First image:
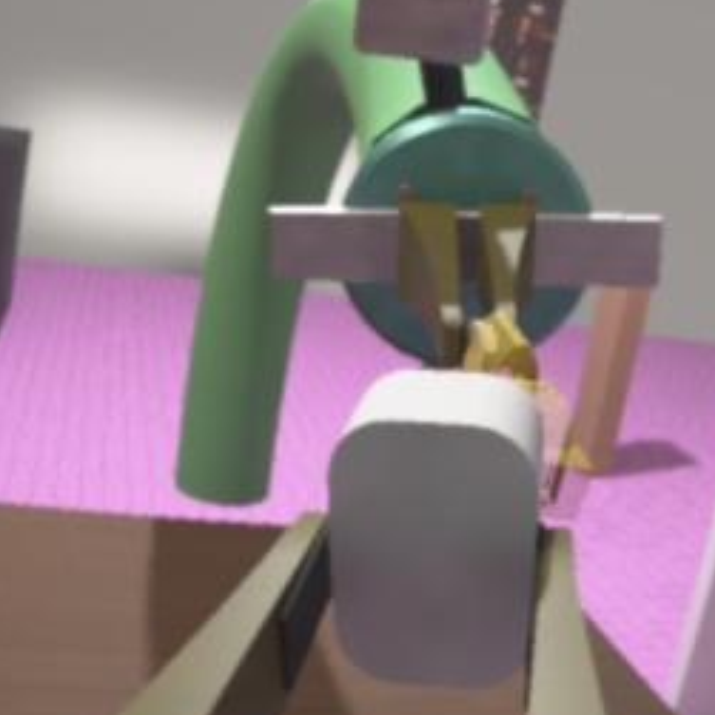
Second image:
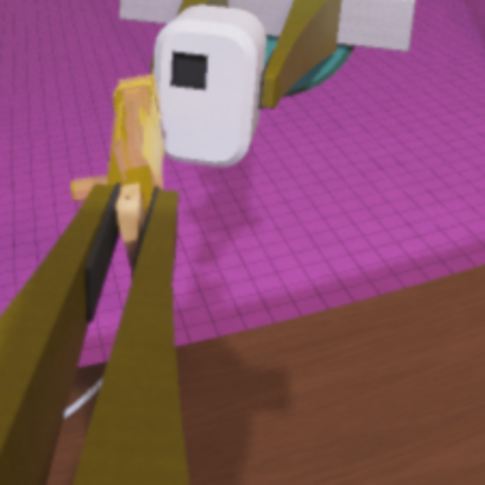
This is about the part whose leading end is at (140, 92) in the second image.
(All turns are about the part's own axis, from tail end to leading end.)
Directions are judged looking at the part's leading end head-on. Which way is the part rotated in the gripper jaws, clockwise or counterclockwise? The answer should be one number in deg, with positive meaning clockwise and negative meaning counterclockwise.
12

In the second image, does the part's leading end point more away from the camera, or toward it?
away

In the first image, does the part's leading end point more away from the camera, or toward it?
toward

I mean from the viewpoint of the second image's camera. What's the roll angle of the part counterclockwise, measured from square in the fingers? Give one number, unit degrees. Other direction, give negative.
12
